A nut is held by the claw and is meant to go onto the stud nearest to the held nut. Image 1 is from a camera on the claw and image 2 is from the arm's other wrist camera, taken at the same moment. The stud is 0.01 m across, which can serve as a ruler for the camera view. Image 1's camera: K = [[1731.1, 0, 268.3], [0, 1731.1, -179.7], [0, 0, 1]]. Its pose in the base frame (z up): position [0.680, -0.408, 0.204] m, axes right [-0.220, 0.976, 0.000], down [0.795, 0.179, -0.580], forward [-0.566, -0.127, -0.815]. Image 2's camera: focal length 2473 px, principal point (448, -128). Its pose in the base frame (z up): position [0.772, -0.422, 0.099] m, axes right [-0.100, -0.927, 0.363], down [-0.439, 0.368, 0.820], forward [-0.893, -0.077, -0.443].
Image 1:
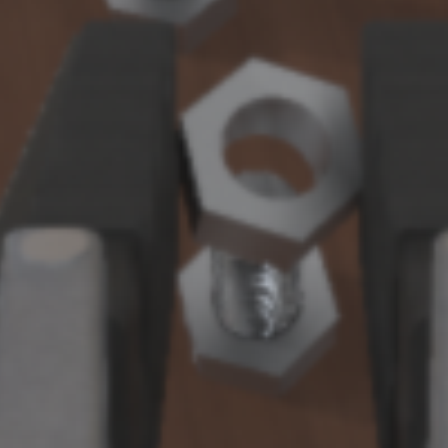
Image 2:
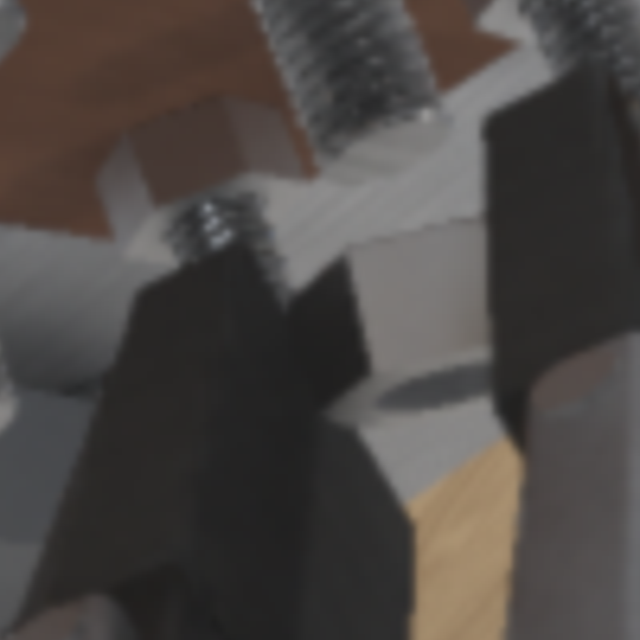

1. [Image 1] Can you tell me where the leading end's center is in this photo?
(262, 183)

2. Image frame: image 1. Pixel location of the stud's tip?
(256, 214)

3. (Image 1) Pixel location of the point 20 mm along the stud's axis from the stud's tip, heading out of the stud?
(254, 128)

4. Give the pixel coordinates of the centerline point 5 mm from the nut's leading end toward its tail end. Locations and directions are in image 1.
(270, 162)

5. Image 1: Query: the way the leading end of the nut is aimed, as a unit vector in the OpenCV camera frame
[-0.15, 0.57, 0.81]

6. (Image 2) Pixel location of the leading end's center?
(421, 264)

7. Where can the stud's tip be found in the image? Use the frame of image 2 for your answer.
(388, 152)

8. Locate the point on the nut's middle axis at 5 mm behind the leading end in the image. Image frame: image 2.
(438, 335)

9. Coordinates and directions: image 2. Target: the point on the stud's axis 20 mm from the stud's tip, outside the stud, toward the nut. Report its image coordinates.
(497, 421)

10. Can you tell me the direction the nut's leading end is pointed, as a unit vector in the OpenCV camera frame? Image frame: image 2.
[-0.23, -0.88, 0.42]

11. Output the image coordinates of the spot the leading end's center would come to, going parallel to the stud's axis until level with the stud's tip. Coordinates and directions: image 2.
(378, 156)

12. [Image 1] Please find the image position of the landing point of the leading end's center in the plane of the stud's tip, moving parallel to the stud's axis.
(263, 217)

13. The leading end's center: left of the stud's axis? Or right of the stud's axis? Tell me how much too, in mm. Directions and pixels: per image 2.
left, 0.8 mm

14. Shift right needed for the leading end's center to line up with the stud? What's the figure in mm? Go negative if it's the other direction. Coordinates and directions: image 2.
0.8

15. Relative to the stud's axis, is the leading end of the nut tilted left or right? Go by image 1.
left

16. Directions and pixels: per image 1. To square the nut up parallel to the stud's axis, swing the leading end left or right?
right
